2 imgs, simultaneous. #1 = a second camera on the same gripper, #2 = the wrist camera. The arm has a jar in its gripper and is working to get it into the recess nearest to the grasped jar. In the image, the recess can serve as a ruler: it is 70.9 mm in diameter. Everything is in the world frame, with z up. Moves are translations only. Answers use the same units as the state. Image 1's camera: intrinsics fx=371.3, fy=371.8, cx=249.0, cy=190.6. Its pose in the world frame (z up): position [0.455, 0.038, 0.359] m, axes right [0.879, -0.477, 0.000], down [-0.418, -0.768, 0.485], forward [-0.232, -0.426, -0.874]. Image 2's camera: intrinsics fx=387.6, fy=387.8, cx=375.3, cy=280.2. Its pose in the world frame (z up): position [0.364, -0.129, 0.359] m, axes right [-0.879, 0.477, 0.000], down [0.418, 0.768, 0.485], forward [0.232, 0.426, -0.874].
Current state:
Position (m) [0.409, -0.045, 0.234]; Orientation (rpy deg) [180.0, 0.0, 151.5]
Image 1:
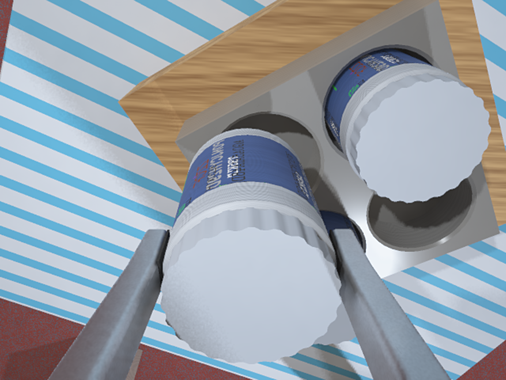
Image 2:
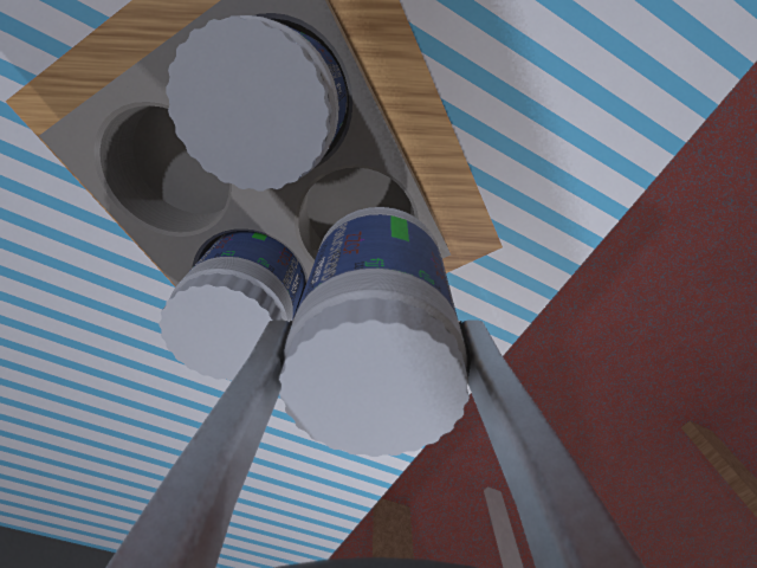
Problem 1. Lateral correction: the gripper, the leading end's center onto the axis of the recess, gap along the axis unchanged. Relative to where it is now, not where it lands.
[0.008, -0.012, 0.000]

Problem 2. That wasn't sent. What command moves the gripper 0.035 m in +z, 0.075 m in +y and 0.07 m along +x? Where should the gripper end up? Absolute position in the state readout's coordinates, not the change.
[0.479, 0.030, 0.269]
